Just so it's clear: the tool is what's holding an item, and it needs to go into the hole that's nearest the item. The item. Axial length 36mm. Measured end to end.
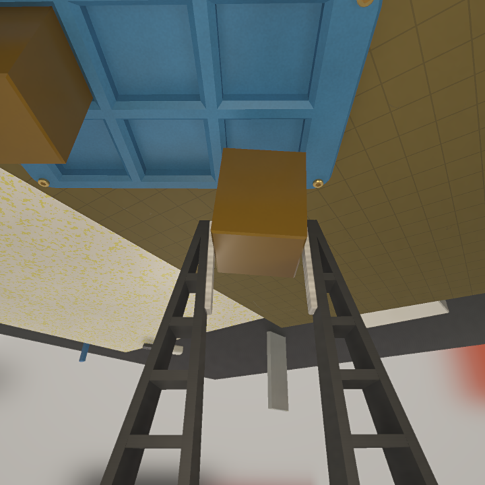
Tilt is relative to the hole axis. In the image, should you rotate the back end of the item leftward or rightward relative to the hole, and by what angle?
Rightward, 4°
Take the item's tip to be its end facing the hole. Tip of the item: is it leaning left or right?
Right.
